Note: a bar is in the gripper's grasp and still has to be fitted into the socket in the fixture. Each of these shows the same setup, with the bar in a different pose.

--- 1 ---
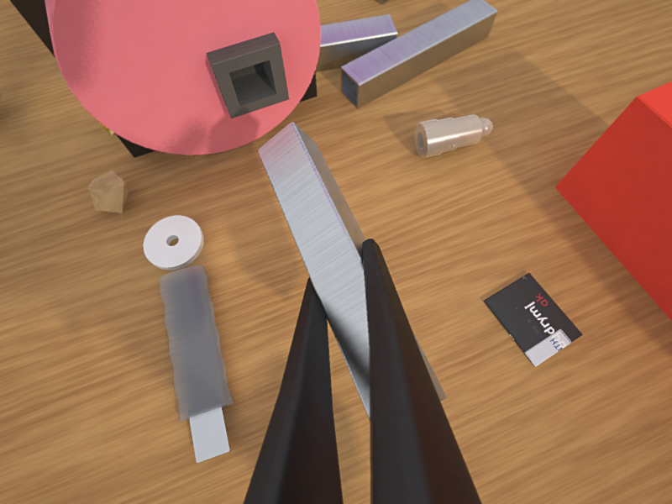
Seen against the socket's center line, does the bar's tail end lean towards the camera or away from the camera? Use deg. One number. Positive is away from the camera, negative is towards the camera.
-2
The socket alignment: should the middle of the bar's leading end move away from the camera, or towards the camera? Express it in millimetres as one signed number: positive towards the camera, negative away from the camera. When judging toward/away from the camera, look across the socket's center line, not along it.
-5.5
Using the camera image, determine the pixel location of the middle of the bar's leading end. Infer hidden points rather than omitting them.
[287, 147]
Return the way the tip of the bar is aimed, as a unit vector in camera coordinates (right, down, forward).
[-0.38, -0.83, 0.42]

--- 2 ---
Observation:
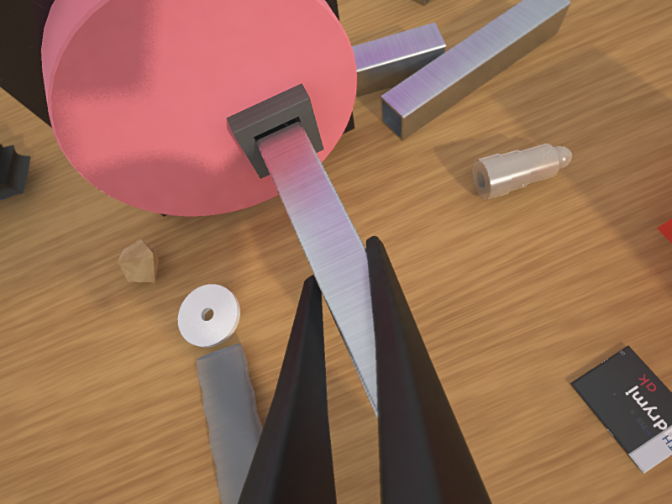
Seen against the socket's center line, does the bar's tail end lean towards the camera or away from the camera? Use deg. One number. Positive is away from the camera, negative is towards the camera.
0
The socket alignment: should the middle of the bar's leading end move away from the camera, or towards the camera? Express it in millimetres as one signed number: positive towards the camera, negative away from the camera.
0.1
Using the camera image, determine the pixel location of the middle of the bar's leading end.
[284, 146]
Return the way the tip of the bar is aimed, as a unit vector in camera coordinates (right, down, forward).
[-0.39, -0.84, 0.38]

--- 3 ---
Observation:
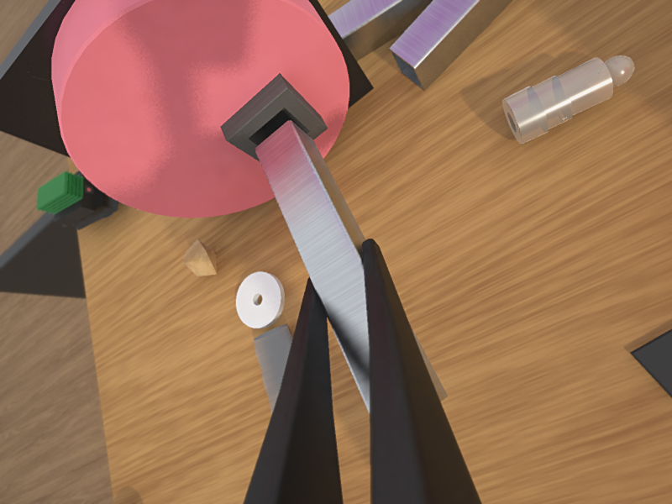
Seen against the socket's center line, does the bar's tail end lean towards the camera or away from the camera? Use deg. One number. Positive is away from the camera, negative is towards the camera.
0
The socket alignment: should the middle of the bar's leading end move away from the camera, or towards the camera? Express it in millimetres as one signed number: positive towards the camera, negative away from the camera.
0.0
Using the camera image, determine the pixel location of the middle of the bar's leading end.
[285, 145]
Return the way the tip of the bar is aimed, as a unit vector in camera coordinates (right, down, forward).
[-0.39, -0.83, 0.38]

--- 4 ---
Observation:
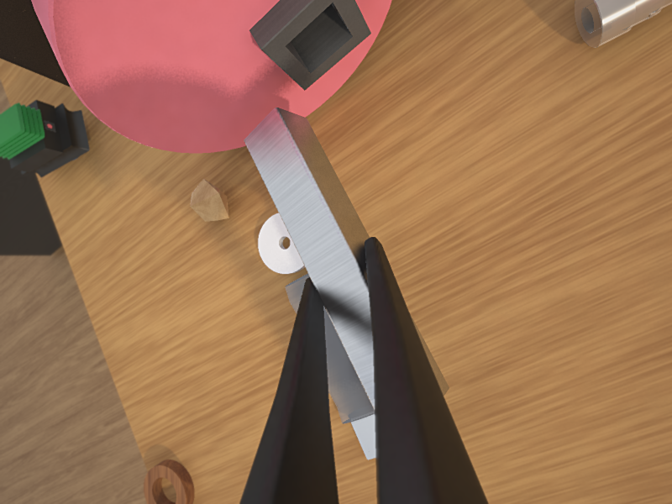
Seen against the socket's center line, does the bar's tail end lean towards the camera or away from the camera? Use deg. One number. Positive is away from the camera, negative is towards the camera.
0
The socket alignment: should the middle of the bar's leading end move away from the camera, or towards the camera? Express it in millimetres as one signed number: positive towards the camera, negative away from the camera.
12.9
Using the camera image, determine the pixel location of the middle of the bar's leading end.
[276, 129]
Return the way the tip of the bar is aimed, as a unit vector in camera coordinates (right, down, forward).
[-0.44, -0.88, 0.18]

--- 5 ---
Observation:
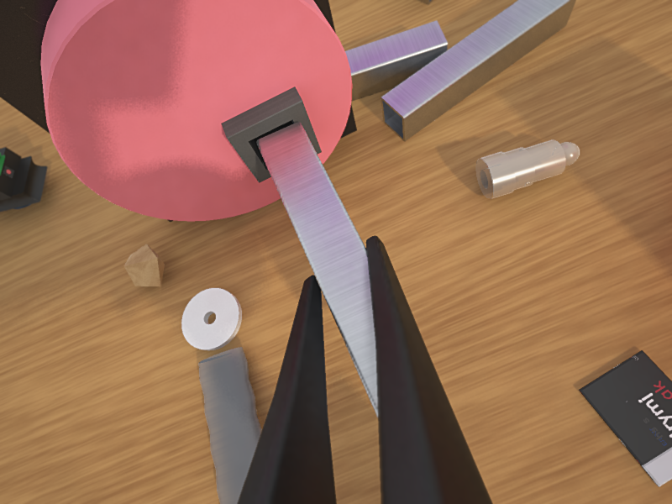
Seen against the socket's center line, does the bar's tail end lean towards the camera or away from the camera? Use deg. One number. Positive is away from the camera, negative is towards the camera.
2
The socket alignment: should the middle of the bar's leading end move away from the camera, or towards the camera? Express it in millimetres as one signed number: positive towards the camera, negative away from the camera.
-0.6
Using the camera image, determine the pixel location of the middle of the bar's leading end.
[284, 146]
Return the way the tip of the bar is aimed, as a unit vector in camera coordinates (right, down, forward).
[-0.39, -0.83, 0.38]

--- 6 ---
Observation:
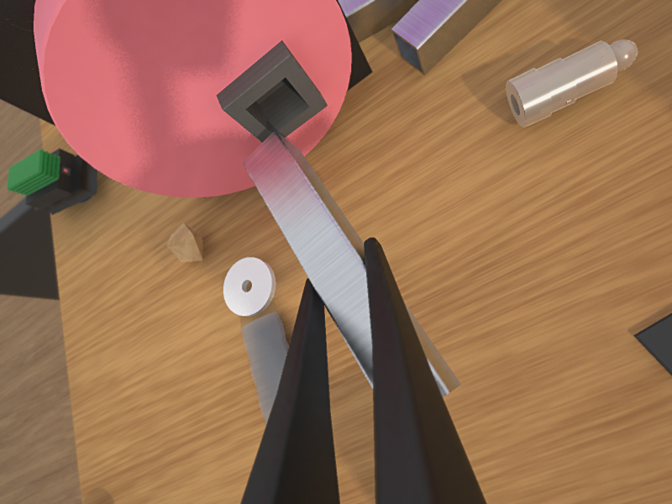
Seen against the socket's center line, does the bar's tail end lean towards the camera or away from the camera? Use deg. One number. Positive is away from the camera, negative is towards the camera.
-3
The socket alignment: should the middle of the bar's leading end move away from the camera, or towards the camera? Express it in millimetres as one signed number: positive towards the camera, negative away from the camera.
12.2
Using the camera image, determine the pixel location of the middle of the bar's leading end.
[272, 157]
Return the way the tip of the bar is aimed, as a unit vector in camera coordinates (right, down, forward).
[-0.48, -0.77, 0.42]

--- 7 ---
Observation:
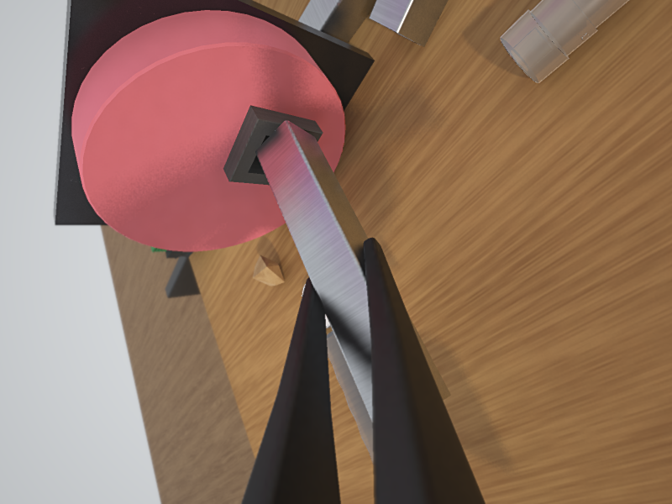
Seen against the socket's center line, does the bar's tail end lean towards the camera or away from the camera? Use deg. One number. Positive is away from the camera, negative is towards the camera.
3
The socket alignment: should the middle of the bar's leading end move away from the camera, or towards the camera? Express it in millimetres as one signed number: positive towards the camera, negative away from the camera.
-5.0
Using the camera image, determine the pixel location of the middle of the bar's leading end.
[285, 145]
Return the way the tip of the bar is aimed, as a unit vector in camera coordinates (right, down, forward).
[-0.39, -0.83, 0.38]

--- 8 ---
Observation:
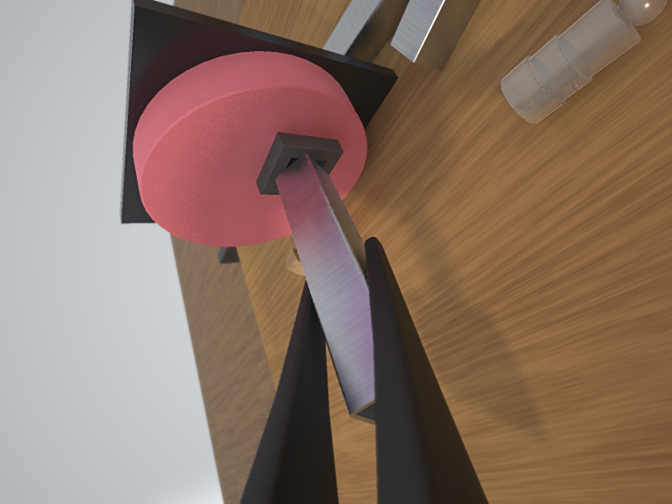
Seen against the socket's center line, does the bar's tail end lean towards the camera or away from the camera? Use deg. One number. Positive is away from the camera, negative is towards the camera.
-20
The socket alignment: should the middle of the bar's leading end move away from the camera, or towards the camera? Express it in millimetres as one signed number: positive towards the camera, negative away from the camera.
-4.5
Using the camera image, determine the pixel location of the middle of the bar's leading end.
[303, 178]
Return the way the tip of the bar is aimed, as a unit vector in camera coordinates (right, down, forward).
[-0.27, -0.66, 0.70]
